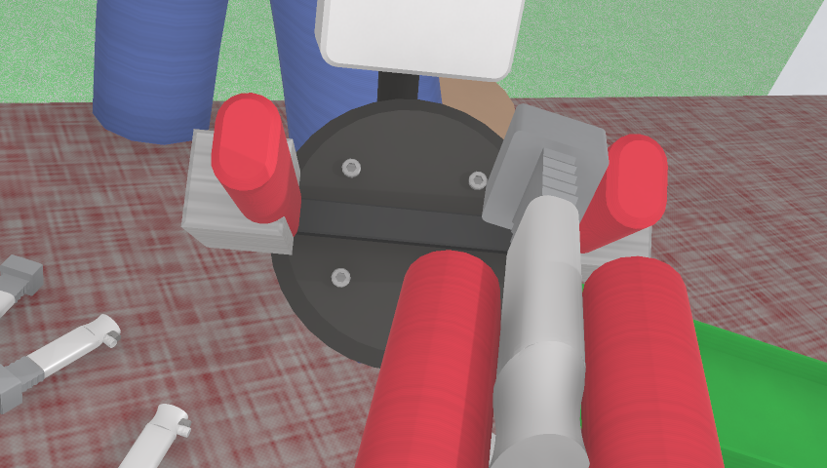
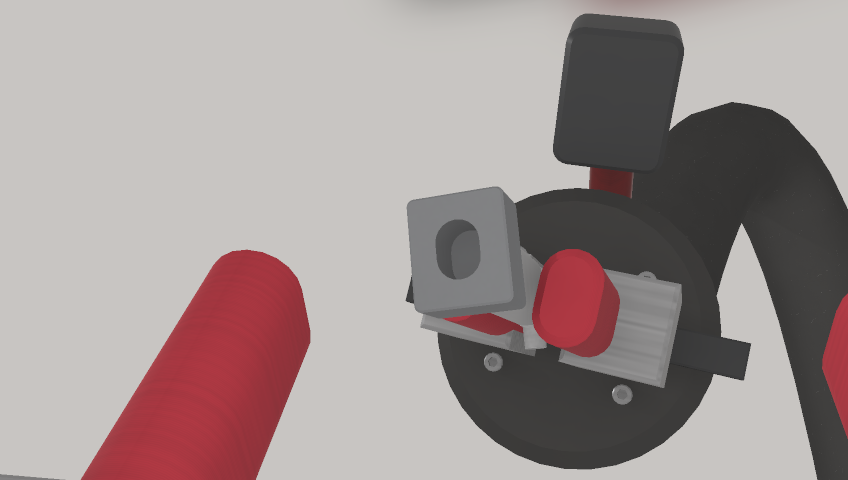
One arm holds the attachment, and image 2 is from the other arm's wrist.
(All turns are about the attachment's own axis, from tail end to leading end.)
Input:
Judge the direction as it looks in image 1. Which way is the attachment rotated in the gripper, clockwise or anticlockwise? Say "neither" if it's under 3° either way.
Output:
Clockwise
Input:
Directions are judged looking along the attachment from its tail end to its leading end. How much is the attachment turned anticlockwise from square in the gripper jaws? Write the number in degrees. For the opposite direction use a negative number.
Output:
-19
